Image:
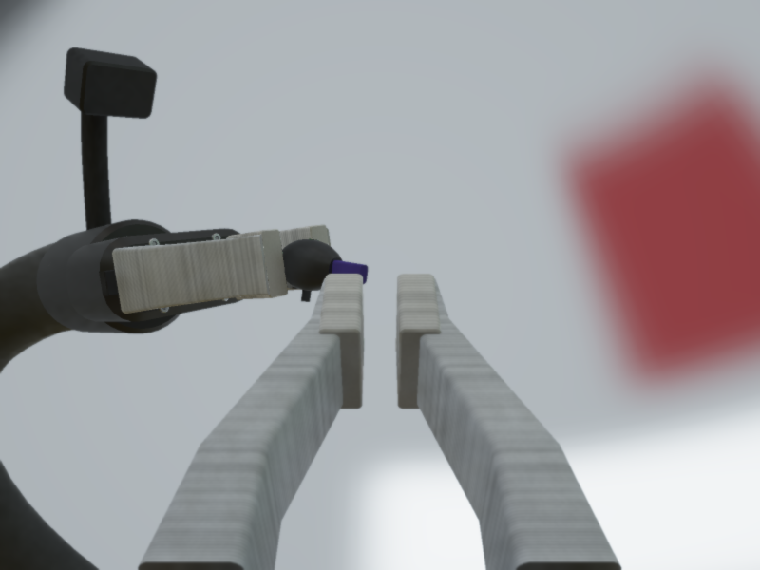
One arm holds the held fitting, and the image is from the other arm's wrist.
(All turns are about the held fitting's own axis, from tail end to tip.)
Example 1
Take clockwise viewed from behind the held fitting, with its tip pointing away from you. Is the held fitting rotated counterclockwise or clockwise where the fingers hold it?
counterclockwise
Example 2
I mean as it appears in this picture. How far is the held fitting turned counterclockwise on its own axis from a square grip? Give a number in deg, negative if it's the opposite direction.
-11
